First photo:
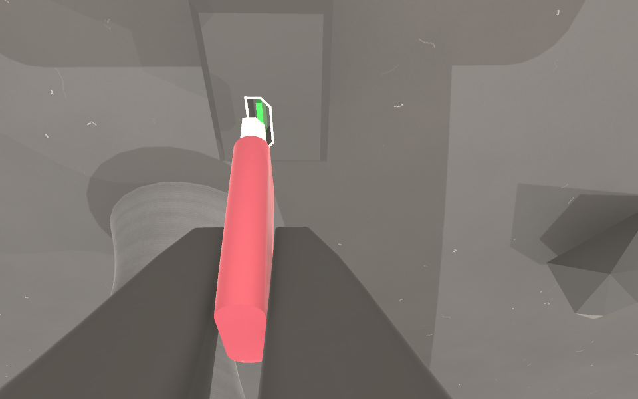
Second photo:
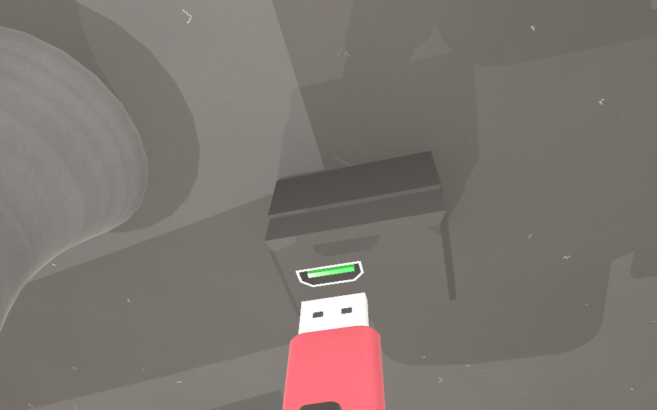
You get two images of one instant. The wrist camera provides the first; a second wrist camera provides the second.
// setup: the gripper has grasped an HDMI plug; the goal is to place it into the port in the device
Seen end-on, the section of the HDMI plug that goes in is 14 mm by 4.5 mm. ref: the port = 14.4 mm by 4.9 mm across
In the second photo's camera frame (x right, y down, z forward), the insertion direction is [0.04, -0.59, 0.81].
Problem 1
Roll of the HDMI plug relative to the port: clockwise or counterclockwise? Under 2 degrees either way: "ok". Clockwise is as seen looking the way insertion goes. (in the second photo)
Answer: ok

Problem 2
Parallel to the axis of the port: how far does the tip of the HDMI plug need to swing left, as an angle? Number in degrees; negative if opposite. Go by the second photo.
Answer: -1

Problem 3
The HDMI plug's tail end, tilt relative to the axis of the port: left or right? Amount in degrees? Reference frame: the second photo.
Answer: Right, 1 degree

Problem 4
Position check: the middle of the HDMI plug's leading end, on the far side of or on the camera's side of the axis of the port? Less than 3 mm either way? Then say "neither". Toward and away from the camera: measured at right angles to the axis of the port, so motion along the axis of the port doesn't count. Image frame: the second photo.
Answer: neither

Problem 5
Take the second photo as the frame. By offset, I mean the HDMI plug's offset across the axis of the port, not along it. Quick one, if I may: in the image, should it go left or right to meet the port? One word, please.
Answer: left

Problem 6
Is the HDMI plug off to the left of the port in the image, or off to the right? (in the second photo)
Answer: It's off to the right.

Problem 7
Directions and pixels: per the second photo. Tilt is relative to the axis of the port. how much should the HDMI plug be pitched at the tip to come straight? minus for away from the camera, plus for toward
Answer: -3°

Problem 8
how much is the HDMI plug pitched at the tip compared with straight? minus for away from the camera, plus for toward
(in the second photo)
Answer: +3°

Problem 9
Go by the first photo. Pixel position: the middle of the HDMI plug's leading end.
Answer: (256, 143)

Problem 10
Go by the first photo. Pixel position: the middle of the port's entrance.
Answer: (260, 125)

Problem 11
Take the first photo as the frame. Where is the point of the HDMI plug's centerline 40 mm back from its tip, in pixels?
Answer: (247, 302)

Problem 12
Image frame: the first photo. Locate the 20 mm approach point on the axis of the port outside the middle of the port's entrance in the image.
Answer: (252, 182)

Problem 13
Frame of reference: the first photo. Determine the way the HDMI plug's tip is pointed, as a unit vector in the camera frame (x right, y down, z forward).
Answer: [-0.07, -0.71, 0.70]

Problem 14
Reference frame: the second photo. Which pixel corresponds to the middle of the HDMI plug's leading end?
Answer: (335, 302)

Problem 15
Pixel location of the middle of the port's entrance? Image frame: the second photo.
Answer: (330, 274)

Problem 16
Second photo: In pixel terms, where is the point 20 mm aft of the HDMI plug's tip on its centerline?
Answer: (333, 391)

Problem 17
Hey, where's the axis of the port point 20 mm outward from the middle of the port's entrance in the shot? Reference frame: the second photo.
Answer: (327, 347)

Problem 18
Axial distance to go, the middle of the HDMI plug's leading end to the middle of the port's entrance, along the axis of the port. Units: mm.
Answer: 9 mm

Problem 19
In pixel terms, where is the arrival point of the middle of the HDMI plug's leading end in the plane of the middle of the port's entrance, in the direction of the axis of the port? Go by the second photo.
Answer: (336, 274)

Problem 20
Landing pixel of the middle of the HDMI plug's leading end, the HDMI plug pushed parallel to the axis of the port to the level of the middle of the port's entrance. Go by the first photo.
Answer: (260, 120)

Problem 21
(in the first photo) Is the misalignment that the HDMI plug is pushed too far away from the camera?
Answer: No

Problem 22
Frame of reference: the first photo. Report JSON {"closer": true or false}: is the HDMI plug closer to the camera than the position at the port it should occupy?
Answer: {"closer": true}
